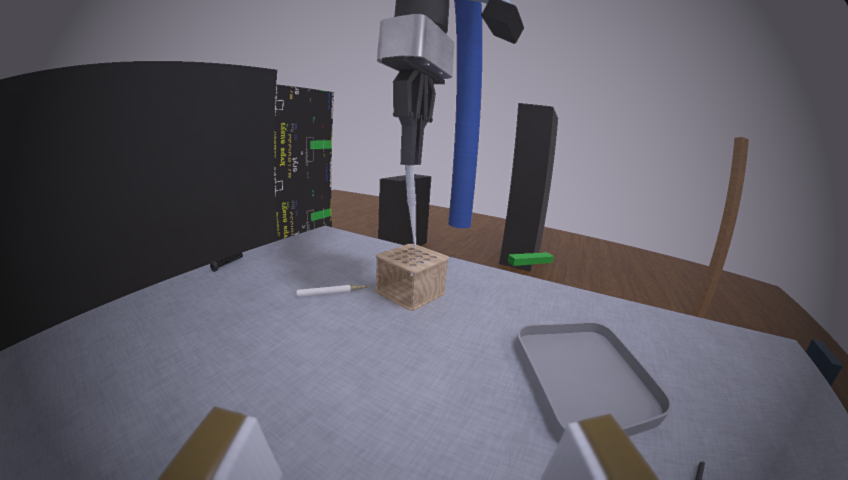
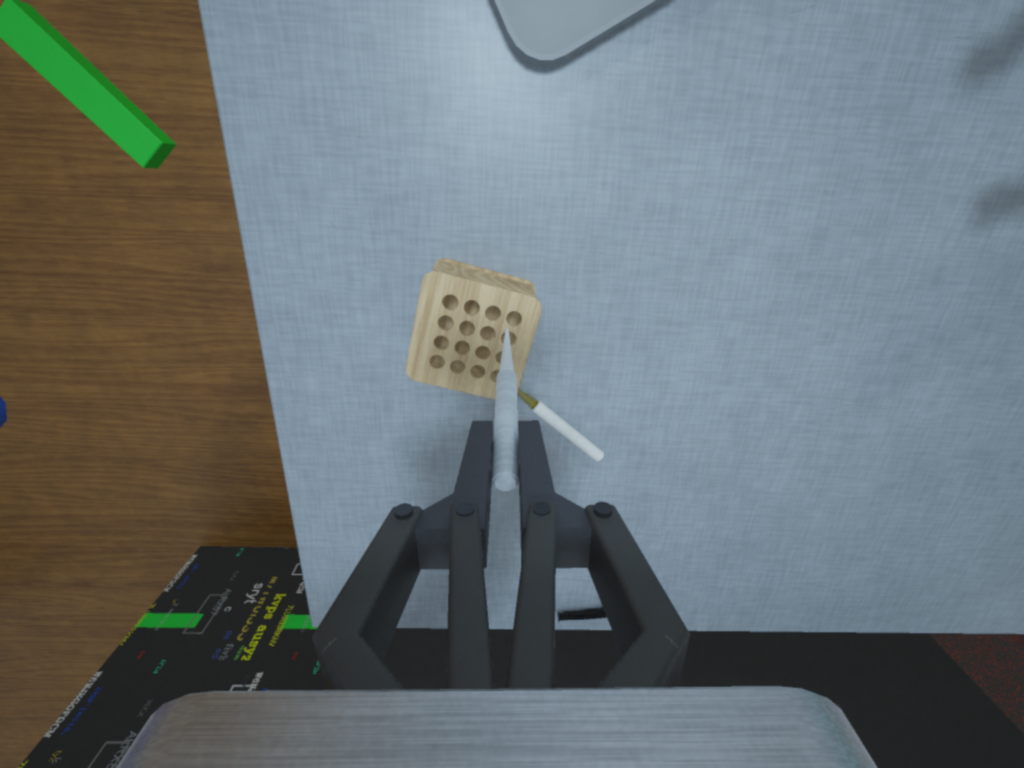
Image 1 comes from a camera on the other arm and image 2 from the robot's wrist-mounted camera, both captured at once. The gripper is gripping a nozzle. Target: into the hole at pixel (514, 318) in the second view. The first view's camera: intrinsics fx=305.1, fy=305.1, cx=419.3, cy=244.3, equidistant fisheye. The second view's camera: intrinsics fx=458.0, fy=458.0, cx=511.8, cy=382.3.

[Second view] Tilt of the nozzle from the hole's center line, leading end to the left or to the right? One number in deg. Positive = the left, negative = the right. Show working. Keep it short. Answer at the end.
Leading end at (507, 329)
50 mm back along its center line: (506, 380)
If it were straight, that would be at (508, 364)
The difference has a component of 3.7 px to the left
At about 2.35 px/mm, that's 3.7 / 2.35 = 1.6 mm
Its rear end leans asin(1.6 / 50) = 2° that way, so its leading end points to the right
So: -2
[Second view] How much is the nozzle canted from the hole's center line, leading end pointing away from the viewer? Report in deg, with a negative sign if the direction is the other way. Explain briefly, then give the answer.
Leading end at (507, 329)
50 mm back along its center line: (506, 380)
If it were straight, that would be at (508, 364)
The difference has a component of 16.9 px away from the viewer
At about 2.17 px/mm, that's 16.9 / 2.17 = 7.8 mm
Its rear end leans asin(7.8 / 50) = 9° that way, so its leading end points toward the viewer
So: -9
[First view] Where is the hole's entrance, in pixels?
(412, 265)
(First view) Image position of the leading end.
(415, 247)
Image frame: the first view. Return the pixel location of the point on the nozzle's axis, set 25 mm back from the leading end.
(413, 225)
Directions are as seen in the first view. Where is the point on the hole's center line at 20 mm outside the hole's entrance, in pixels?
(413, 248)
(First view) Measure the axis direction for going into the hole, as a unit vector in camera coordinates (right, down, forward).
[-0.06, 0.94, 0.33]
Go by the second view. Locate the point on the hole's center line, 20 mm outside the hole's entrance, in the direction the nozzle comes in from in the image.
(515, 329)
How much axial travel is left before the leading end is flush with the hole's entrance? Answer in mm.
19.1 mm
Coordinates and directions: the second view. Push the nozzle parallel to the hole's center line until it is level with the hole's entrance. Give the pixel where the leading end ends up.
(506, 319)
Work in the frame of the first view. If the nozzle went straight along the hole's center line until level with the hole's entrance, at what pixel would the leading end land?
(414, 263)
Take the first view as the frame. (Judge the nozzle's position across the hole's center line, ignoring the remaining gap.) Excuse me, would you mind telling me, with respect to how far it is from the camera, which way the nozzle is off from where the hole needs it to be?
Too far from the camera
